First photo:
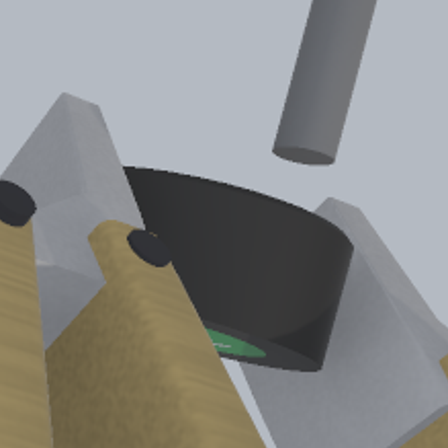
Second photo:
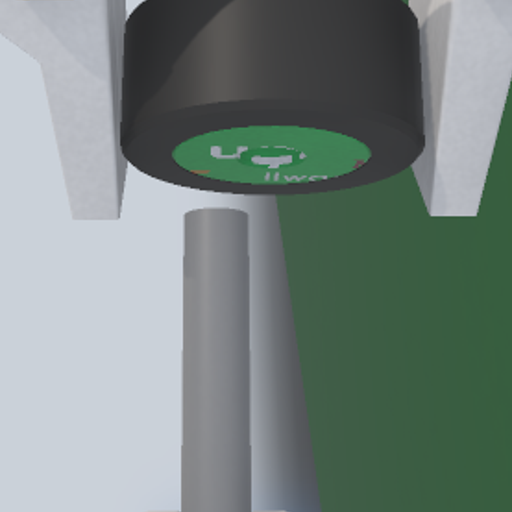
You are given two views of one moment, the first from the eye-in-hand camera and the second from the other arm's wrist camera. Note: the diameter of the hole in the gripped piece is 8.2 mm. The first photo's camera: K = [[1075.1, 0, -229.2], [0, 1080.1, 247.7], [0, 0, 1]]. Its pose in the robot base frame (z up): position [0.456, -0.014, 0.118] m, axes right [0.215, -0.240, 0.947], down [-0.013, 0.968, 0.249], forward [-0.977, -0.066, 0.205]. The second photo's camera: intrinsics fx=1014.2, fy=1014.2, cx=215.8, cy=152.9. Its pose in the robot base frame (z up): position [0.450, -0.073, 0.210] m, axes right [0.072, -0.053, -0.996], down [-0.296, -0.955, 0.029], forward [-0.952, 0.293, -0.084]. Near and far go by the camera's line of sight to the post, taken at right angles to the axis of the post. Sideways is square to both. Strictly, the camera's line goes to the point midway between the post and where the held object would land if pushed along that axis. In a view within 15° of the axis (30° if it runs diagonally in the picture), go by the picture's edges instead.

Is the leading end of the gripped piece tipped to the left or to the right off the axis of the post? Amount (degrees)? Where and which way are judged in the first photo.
Right, 1°
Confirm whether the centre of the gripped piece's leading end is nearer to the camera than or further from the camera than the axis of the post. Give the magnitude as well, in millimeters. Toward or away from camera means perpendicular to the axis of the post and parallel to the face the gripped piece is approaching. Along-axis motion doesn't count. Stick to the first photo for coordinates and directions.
Further, 2.0 mm
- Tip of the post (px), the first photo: [303, 156]
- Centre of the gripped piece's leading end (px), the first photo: [198, 211]
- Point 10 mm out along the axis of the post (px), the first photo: [281, 237]
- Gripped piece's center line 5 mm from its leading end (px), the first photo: [187, 249]
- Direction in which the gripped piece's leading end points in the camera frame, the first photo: [0.30, -0.95, 0.08]
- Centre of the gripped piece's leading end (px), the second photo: [271, 158]
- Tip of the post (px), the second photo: [216, 215]
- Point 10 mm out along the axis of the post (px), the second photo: [216, 125]
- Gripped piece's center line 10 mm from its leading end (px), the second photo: [270, 77]
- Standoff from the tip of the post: 8.7 mm
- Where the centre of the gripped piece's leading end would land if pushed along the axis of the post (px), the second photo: [272, 231]
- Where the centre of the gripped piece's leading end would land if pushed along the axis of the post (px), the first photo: [217, 144]
